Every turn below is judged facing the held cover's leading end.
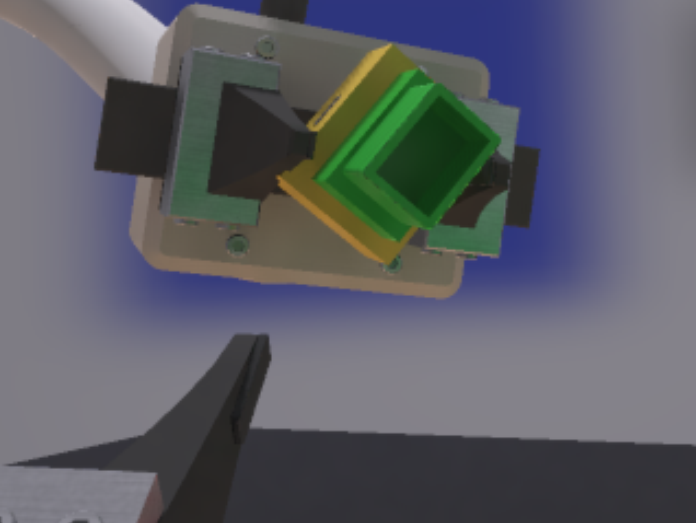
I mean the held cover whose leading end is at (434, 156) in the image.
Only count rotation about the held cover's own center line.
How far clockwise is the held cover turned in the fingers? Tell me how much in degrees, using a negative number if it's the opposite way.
32
